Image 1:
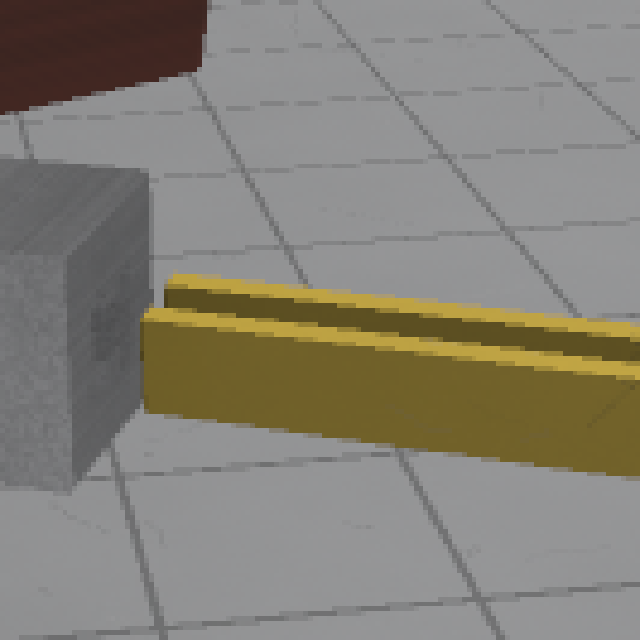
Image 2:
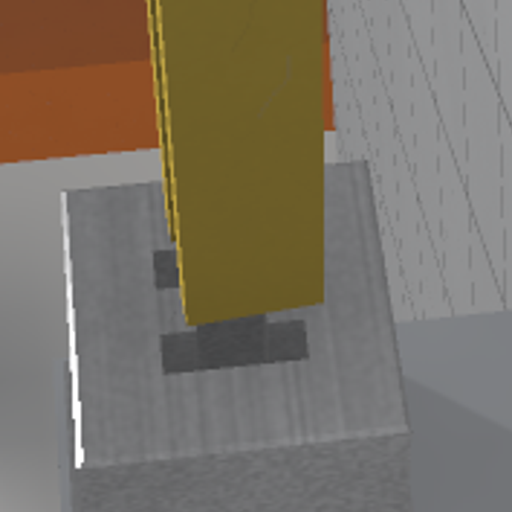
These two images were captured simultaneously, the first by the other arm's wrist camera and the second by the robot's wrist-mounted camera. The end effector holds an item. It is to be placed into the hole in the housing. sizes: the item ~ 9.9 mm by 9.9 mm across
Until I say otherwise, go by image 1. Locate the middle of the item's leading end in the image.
(156, 341)
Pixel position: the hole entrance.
(113, 328)
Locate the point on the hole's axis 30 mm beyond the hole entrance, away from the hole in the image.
(424, 366)
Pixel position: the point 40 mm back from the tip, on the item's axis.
(581, 394)
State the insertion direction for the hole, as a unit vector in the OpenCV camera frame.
[-0.93, -0.11, 0.34]
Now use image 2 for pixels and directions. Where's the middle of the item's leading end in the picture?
(244, 260)
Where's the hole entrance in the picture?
(229, 304)
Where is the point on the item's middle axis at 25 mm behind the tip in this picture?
(233, 45)
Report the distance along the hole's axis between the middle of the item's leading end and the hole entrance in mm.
4.0 mm
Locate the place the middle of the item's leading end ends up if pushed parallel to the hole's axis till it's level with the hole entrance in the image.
(245, 291)
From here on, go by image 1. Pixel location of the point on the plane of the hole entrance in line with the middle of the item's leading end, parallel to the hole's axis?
(117, 336)
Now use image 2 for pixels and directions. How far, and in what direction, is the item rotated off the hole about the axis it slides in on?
4 degrees counterclockwise
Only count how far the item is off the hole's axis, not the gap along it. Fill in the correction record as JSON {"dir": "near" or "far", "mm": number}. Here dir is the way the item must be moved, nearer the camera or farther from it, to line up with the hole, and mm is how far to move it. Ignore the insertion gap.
{"dir": "near", "mm": 1.1}
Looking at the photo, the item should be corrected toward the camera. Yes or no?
Yes
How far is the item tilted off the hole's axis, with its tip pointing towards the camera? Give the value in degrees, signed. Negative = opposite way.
0
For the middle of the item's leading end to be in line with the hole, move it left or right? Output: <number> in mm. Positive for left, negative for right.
+1.2
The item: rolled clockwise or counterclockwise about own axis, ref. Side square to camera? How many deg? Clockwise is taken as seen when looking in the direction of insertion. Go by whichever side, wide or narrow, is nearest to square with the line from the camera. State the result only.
Counterclockwise, 7 deg
